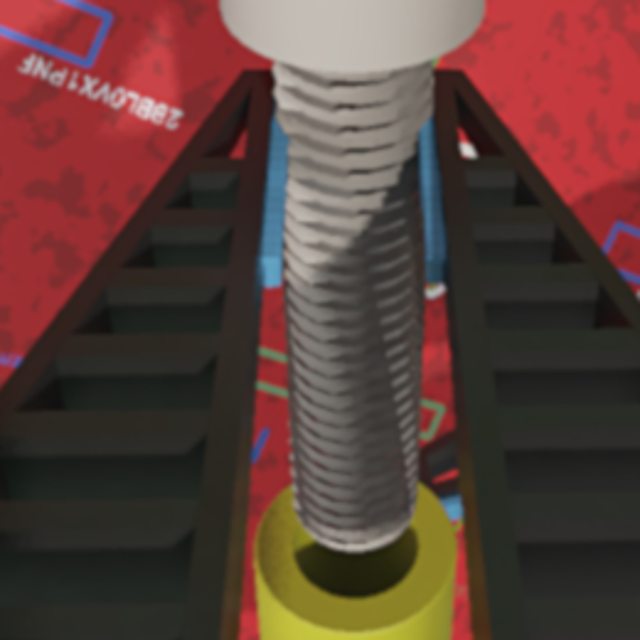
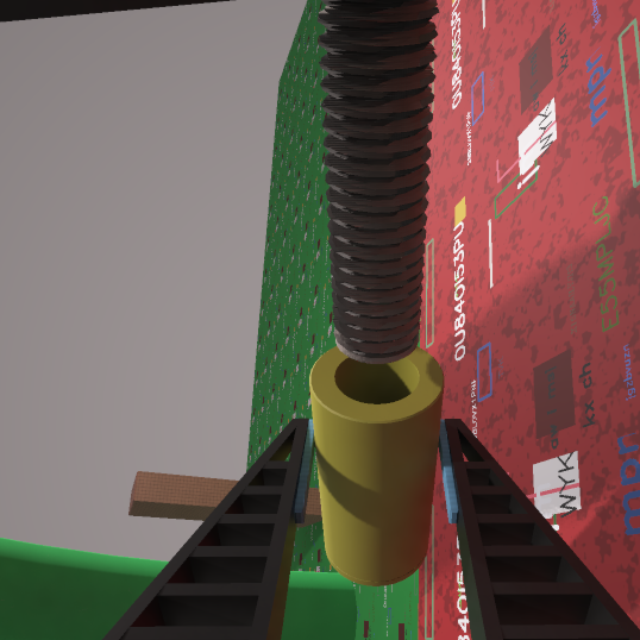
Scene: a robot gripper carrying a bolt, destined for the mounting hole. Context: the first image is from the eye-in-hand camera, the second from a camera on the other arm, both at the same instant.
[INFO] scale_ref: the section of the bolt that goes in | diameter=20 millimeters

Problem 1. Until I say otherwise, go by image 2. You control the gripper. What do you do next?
It's lined up and straight, so slide it straight in.
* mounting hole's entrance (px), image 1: x=355, y=543
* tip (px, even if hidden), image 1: x=355, y=500
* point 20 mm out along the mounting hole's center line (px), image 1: x=355, y=461
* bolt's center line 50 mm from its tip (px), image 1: x=354, y=261
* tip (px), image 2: x=377, y=339
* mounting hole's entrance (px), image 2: x=377, y=376
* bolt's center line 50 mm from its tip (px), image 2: x=377, y=106
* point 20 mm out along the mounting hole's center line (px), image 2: x=377, y=305
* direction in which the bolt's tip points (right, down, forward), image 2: [-0.02, 0.72, 0.69]
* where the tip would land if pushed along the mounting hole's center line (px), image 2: x=377, y=376
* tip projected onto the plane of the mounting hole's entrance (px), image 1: x=355, y=543
